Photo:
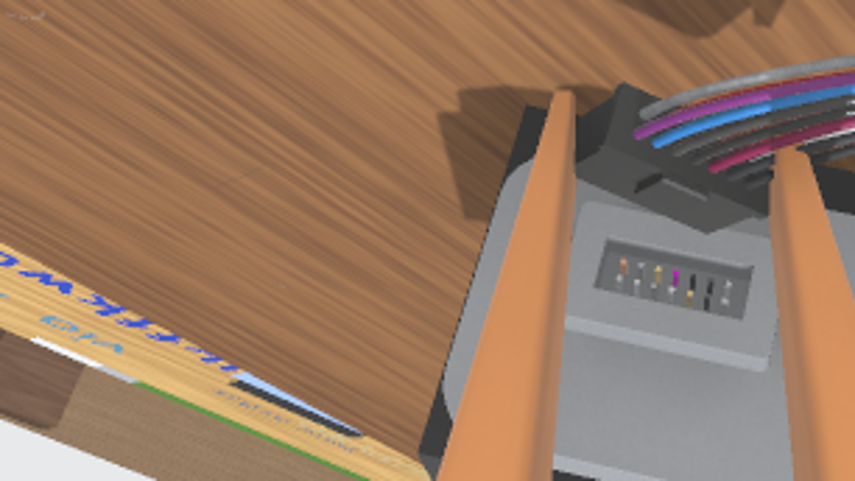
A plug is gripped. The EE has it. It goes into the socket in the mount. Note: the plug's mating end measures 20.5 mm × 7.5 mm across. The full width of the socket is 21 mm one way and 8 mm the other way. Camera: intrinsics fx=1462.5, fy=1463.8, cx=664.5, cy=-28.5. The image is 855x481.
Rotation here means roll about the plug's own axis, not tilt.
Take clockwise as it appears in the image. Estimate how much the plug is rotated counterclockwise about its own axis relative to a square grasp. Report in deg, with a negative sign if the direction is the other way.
-17

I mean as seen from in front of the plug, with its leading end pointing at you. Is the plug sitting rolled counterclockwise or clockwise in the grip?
Counterclockwise

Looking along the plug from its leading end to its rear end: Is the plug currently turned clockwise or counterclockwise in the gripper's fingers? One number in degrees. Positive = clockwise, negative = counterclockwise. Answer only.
-17

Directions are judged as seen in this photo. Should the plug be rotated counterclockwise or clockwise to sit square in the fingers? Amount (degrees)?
Counterclockwise, 17 degrees
